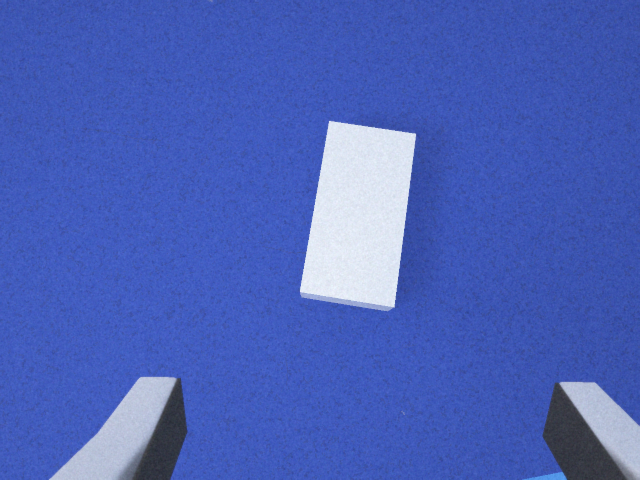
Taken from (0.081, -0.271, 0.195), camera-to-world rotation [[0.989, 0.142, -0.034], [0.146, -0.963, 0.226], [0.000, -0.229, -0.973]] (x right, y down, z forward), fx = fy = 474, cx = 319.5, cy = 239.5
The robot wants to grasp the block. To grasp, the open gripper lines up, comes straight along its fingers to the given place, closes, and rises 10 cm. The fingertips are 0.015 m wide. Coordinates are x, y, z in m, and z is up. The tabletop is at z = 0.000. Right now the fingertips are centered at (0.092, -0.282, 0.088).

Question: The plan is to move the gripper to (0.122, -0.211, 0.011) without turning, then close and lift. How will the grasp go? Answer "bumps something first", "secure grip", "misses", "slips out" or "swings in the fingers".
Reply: bumps something first

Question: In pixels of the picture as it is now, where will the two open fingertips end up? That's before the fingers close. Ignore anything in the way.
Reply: (347, 214) and (540, 216)

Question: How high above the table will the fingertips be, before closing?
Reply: 0.011 m
